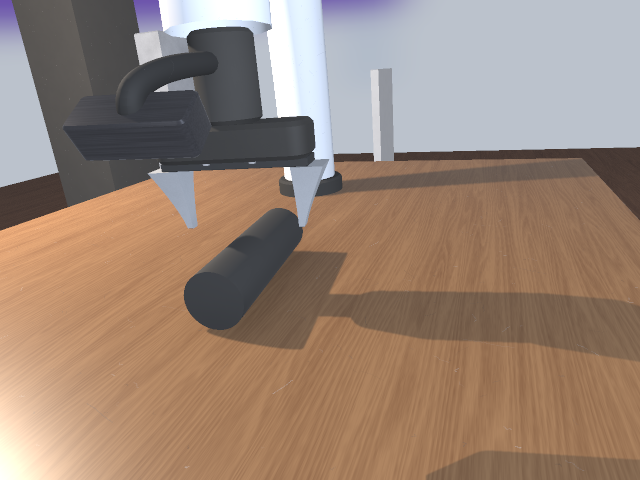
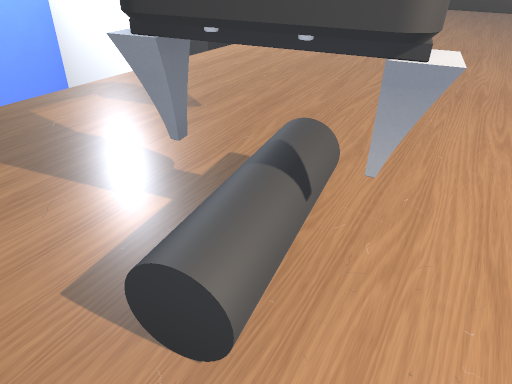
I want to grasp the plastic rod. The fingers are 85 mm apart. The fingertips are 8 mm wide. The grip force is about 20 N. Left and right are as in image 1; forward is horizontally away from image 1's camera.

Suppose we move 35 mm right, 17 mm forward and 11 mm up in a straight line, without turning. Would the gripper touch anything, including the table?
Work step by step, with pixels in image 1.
Path of the gripper's tip: (246, 226) to (292, 203)
Height above the table: 49 mm to 60 mm
Nothing is in the way.
Answer: No
